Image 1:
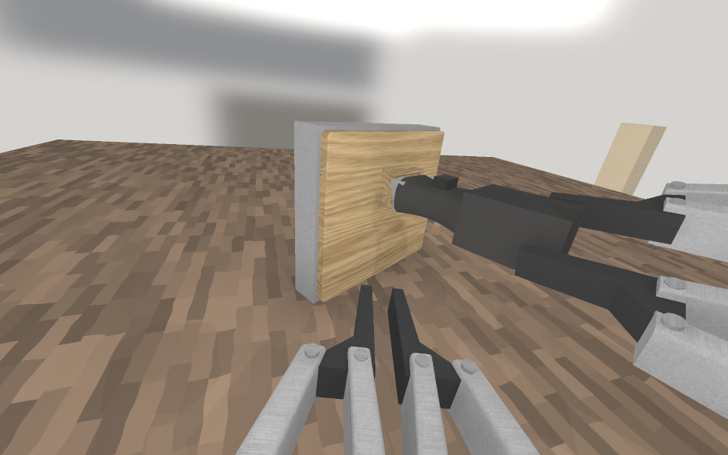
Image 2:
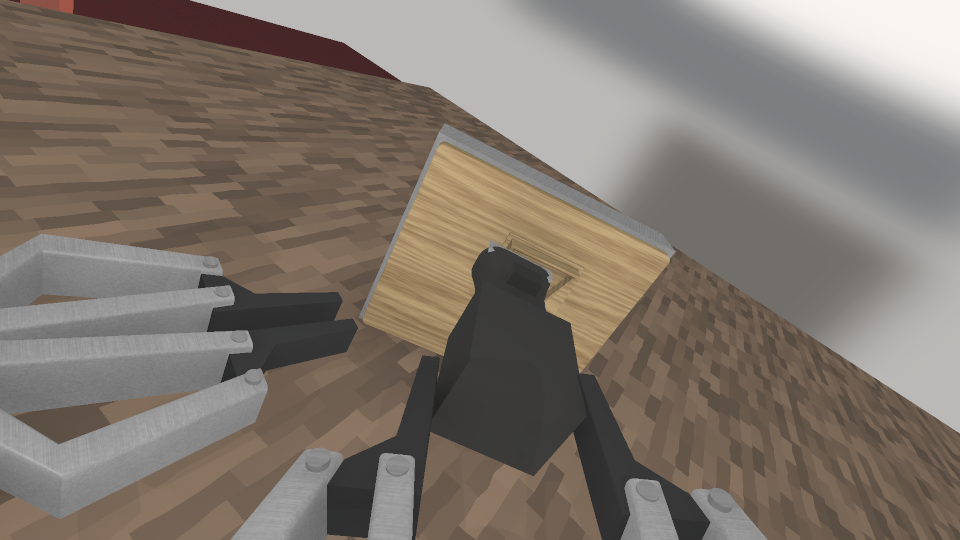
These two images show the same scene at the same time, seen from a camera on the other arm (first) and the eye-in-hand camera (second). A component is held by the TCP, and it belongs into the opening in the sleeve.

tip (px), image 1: x=403, y=190
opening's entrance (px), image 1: x=407, y=188
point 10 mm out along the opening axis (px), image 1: x=420, y=192
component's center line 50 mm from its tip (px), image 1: x=482, y=215
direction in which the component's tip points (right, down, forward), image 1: [-0.70, -0.34, 0.63]
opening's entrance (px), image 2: x=534, y=280
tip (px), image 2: x=511, y=271
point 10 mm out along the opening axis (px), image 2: x=535, y=292
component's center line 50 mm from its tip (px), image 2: x=507, y=338
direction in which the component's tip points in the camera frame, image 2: [0.08, -0.45, 0.89]
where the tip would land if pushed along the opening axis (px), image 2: x=510, y=264
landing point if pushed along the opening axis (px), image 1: x=396, y=188
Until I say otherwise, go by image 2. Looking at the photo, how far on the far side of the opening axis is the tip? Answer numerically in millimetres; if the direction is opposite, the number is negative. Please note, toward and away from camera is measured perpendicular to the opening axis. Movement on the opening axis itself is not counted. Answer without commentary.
-8.7
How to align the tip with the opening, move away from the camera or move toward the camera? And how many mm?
away, 8.7 mm
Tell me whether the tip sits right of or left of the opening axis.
left
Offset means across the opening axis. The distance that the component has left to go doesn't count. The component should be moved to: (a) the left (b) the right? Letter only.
b
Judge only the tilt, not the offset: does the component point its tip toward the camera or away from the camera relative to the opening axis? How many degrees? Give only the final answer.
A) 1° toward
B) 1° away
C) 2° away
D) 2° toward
C
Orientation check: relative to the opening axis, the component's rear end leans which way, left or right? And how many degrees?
left, 1°
